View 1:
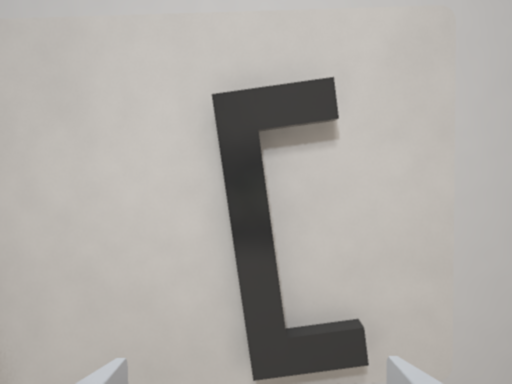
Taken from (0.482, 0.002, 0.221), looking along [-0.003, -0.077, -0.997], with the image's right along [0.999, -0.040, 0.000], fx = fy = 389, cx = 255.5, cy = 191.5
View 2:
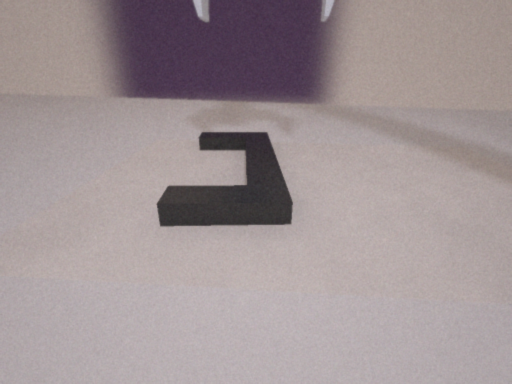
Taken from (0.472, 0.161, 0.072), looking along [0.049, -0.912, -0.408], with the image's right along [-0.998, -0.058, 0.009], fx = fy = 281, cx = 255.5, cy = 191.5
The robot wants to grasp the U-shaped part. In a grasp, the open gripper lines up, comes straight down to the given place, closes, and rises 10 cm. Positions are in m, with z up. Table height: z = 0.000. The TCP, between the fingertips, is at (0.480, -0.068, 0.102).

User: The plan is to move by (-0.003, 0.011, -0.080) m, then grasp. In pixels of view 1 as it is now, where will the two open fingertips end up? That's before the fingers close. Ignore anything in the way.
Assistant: (171, 275) and (329, 274)

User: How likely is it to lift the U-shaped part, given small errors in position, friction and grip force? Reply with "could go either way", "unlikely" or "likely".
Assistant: unlikely

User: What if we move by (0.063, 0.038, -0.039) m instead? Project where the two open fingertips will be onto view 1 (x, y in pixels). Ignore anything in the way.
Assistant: (305, 233) and (505, 232)

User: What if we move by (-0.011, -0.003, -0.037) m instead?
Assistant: (130, 340) and (329, 339)
